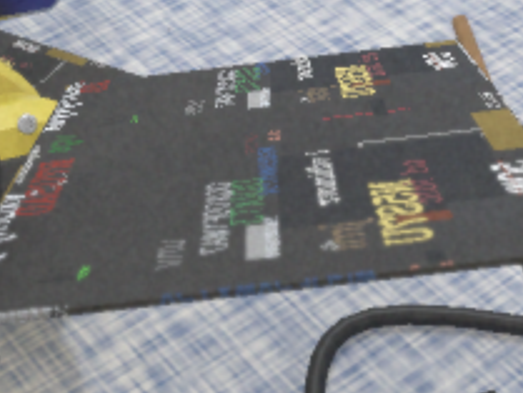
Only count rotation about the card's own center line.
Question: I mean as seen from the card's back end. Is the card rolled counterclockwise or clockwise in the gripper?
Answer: Counterclockwise
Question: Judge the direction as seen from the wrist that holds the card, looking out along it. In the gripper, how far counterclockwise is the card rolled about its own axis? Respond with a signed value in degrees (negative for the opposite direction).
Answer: 7
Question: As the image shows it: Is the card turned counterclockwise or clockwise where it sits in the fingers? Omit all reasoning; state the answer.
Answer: Counterclockwise
